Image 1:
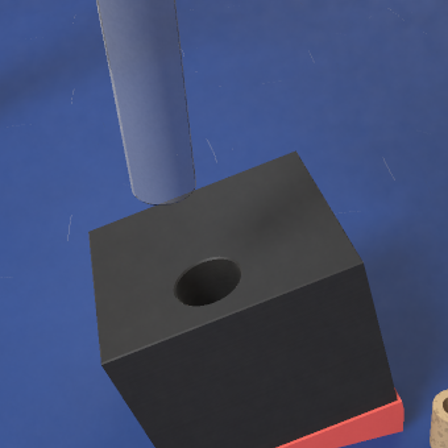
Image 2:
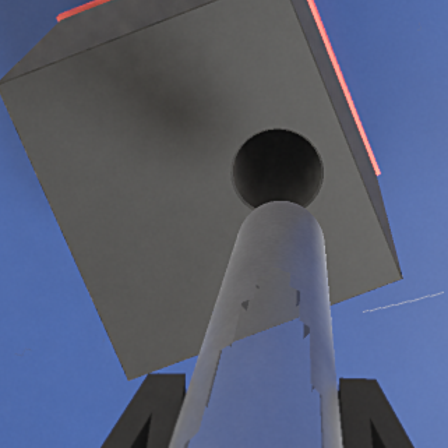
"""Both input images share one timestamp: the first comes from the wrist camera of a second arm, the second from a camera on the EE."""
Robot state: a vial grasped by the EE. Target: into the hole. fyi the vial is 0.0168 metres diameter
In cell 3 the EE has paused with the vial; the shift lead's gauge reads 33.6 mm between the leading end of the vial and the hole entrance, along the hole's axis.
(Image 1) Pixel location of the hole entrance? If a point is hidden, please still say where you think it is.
[207, 280]
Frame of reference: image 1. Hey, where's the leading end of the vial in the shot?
[164, 189]
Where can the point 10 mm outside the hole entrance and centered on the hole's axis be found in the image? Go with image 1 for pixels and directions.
[196, 254]
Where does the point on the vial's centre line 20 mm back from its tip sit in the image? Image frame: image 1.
[154, 119]
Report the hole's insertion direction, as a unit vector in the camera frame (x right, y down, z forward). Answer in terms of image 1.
[0.27, 0.70, 0.66]
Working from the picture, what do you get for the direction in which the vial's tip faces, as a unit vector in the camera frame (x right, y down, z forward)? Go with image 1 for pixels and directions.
[0.03, 0.72, 0.69]
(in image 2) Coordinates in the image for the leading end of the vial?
[280, 244]
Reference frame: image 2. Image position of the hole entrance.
[277, 172]
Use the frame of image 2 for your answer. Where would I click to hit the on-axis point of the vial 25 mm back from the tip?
[276, 281]
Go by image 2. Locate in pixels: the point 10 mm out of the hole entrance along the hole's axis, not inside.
[277, 191]
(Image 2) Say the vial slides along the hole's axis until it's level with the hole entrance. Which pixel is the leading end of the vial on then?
[280, 173]
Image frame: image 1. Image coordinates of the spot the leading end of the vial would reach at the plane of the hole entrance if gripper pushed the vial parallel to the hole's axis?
[206, 282]
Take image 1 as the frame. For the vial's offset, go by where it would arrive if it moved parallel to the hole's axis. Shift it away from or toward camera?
Away
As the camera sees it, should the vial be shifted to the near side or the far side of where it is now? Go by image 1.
the far side
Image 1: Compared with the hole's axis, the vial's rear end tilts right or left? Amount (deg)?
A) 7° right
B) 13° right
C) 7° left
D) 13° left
B
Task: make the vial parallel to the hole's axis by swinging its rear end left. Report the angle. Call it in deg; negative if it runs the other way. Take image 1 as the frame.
13
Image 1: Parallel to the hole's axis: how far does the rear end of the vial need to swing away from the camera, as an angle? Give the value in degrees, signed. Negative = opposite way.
5
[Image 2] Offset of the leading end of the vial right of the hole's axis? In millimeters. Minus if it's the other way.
0.8
